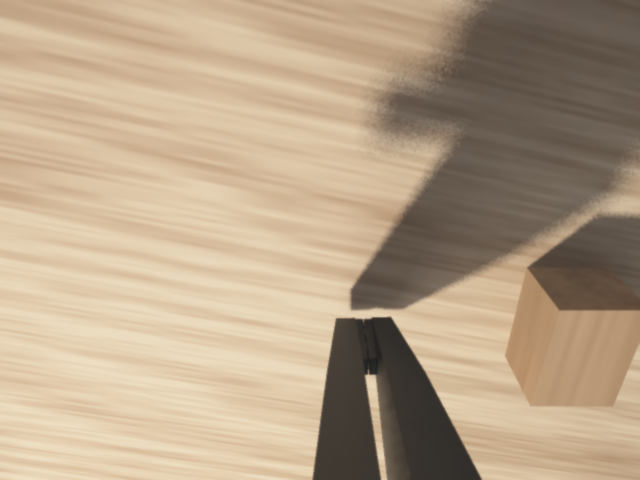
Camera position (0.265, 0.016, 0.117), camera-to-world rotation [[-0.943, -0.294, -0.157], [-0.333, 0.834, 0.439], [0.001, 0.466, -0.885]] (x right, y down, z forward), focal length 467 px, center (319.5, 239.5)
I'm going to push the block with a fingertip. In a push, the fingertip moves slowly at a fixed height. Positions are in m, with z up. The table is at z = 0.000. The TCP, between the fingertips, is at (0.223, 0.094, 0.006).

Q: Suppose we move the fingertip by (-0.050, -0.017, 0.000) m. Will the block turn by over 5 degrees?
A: No.

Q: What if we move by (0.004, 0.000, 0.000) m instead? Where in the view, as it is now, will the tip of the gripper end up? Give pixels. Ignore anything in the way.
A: (350, 321)

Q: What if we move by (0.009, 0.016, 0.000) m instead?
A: (316, 356)
